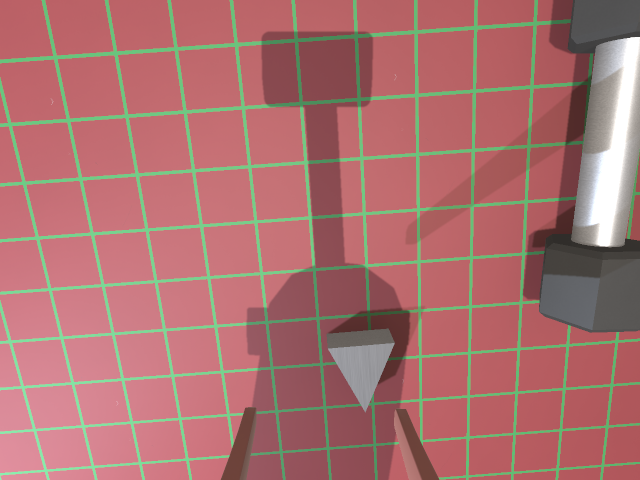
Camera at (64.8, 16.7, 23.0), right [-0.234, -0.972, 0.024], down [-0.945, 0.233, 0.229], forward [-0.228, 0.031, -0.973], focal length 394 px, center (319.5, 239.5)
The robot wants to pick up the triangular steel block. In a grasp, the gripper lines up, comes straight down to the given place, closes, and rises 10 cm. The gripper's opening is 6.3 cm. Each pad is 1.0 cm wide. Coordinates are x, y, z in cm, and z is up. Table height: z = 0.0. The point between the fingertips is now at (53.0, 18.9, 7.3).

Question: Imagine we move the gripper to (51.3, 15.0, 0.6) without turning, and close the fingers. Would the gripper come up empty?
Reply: Yes
